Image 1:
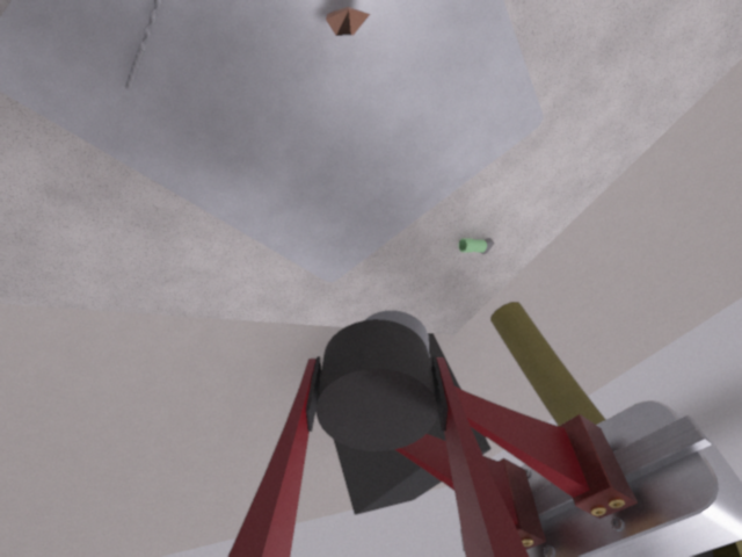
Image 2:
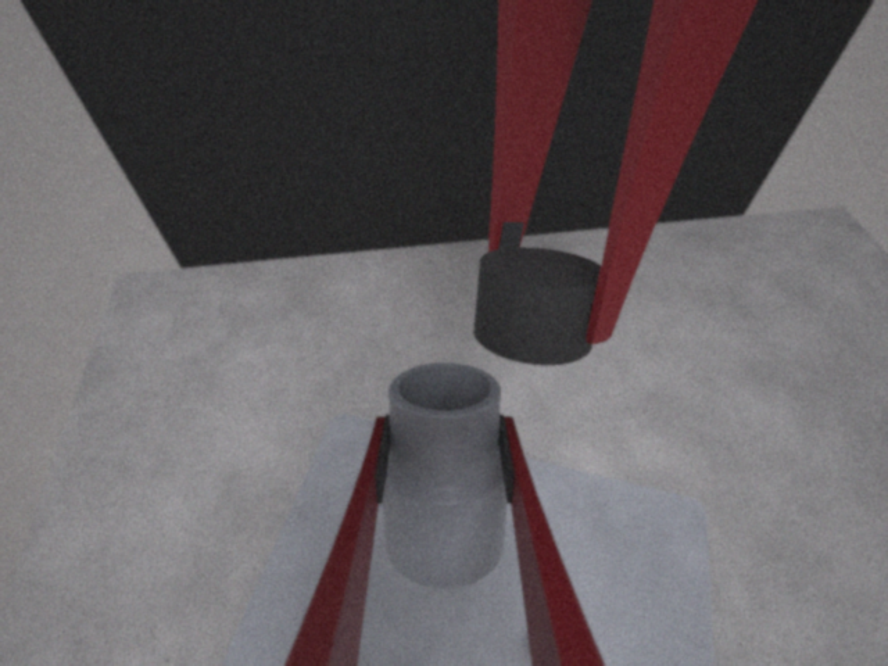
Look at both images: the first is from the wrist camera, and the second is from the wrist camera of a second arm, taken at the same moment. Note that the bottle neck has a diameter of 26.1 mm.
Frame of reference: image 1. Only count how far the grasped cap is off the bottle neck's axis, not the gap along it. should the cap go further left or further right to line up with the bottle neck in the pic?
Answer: further right
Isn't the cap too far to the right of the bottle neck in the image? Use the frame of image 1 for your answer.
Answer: No
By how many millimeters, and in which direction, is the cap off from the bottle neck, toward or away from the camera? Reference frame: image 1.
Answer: 33 mm toward the camera
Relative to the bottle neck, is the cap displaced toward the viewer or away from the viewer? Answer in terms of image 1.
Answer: Toward the viewer
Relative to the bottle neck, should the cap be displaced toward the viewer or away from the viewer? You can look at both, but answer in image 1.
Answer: Away from the viewer
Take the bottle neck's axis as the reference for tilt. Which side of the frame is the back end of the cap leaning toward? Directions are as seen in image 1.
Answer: Right
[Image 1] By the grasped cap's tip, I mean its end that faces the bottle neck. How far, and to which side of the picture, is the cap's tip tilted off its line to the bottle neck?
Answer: 5° to the left
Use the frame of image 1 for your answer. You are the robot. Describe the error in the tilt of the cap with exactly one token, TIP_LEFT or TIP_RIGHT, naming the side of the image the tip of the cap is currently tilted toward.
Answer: TIP_LEFT
